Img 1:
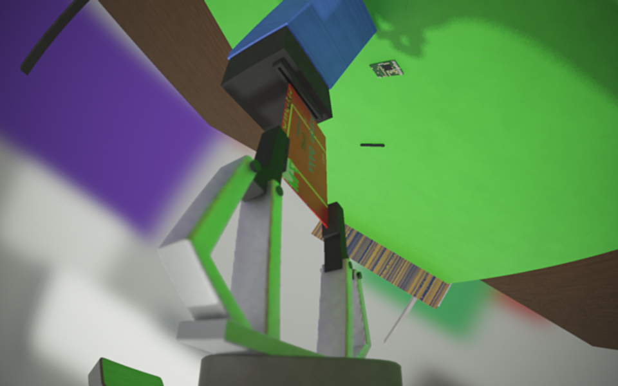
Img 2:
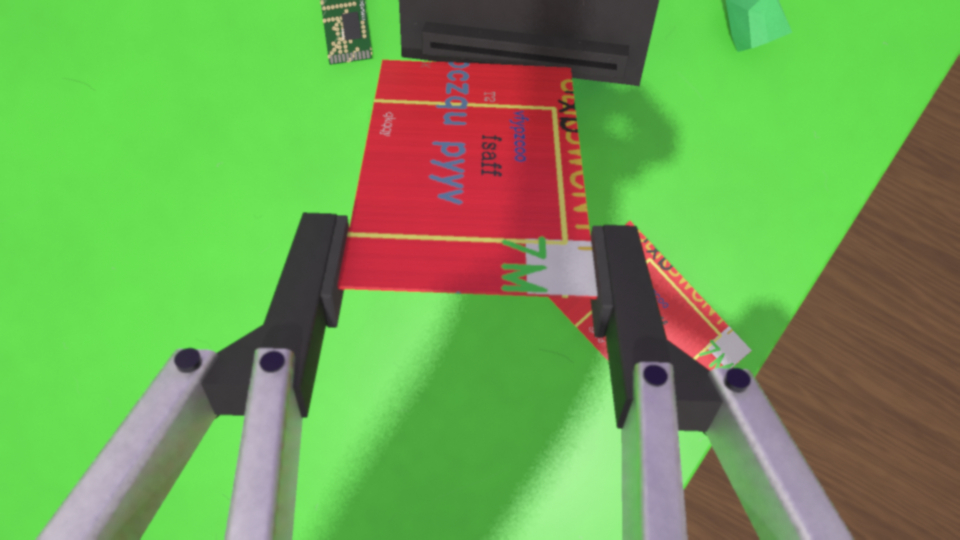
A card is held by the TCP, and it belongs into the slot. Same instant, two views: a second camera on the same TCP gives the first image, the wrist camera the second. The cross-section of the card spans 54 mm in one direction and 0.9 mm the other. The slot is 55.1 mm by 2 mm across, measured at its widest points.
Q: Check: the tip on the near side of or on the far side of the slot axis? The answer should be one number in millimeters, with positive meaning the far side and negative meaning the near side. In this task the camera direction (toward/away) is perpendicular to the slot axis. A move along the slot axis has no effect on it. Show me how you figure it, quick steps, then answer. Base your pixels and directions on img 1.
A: Img 1: tip at (308, 111), slot at (299, 94)
Img 2: tip at (476, 64), slot at (523, 55)
Let g be the gap along the axis, d the offset away from img 1's camera, and s the offset to the right in img 1
s ≈ 6.3 mm
In img 1 it looks 12.9 mm out along the axis: 0.59 g + 0.8 d - 0.02 s = 12.9
In img 2 it looks 5.1 mm out along the axis: 0.51 g - 0.32 d + 0.8 s = 5.1
Solving: g = 7.1 mm, d = 11.1 mm
So: 11.1

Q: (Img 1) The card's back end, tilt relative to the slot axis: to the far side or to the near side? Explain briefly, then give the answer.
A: If it were straight, the card would be seen about 40° from end-on
It's seen about 33° from end-on
Its back end leans 40 - 33 = 7° to the near side, so its tip points to the far side
So: near side

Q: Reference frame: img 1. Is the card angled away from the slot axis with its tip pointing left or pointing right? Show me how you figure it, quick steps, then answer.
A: Tip at (308, 111)
50 mm back along its center line: (306, 156)
If it were straight, that would be at (311, 163)
The difference has a component of 4.6 px left
At about 1.63 px/mm, that's 4.6 / 1.63 = 2.8 mm
Its back end leans asin(2.8 / 50) = 3° that way, so its tip points right
So: right
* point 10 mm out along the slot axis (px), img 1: (299, 102)
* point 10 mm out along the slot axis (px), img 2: (518, 74)
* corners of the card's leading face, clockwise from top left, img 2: (387, 59), (565, 67), (565, 70), (387, 62)
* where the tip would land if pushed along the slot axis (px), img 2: (480, 51)
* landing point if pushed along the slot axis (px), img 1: (308, 105)

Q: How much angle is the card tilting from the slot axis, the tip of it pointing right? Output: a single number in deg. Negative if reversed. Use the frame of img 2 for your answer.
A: -8

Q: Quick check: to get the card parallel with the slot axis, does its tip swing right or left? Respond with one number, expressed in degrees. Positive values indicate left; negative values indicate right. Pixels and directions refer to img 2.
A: -8
